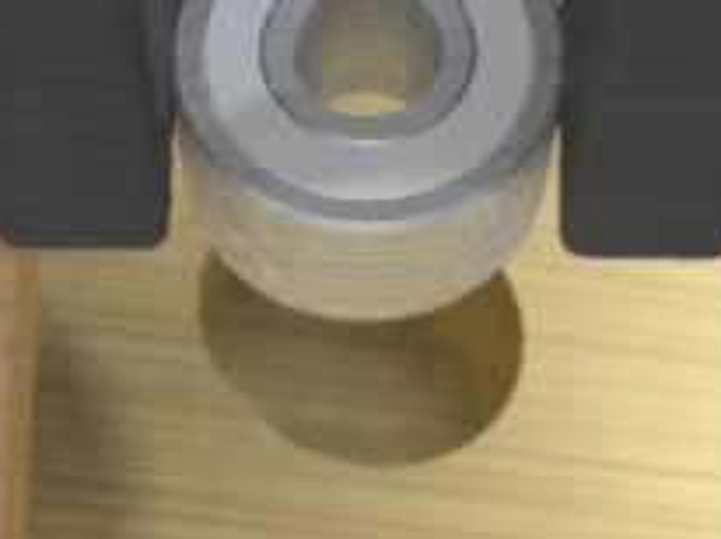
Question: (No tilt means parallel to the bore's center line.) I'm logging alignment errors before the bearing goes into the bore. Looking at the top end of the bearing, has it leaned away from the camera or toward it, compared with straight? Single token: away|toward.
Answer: toward

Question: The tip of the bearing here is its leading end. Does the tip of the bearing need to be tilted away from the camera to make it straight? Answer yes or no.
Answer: no

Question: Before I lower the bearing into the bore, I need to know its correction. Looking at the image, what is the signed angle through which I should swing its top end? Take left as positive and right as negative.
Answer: -11°

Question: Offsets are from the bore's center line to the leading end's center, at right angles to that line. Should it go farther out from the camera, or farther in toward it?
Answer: Farther in toward the camera, 1 mm.

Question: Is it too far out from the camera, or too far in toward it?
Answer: Too far out from the camera, 1 mm.

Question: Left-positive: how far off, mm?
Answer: 3 mm
